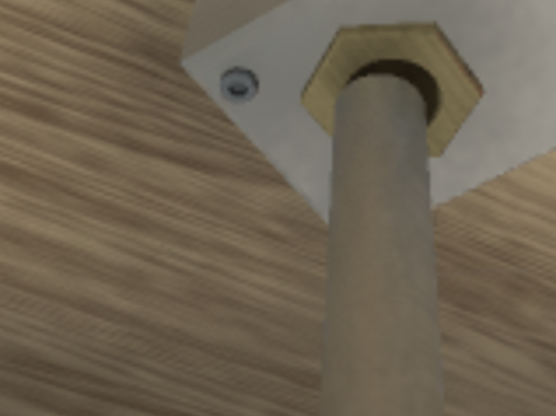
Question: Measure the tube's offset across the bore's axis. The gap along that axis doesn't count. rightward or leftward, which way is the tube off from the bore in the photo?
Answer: leftward
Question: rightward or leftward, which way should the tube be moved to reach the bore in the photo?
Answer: rightward
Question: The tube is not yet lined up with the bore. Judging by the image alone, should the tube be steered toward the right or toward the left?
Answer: Toward the right
